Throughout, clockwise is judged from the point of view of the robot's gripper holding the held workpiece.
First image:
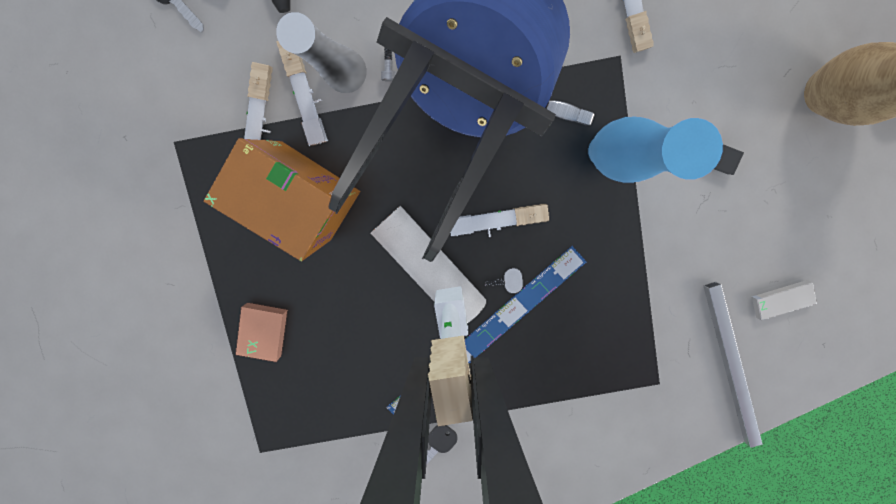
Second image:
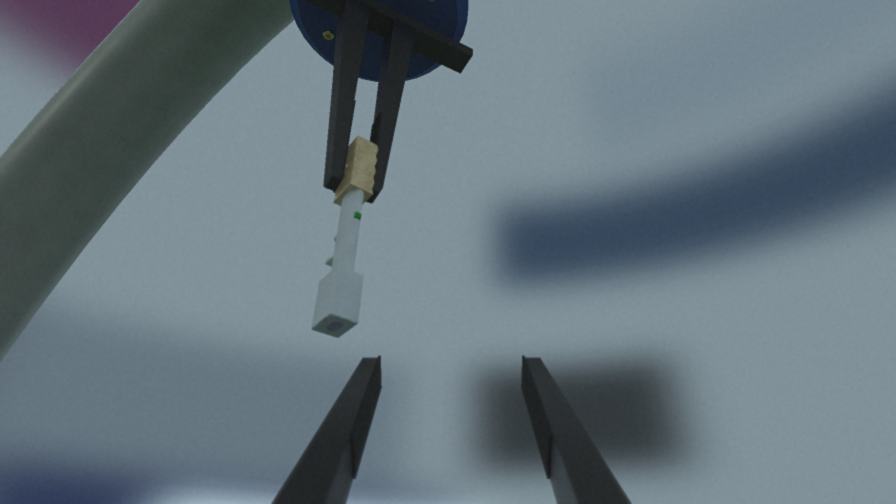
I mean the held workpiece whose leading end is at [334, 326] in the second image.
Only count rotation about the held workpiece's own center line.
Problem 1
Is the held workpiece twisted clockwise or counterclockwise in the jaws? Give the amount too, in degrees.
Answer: 9 degrees counterclockwise
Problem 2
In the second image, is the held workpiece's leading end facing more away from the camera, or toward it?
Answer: toward
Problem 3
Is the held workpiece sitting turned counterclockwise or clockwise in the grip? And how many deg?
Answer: 9 degrees counterclockwise
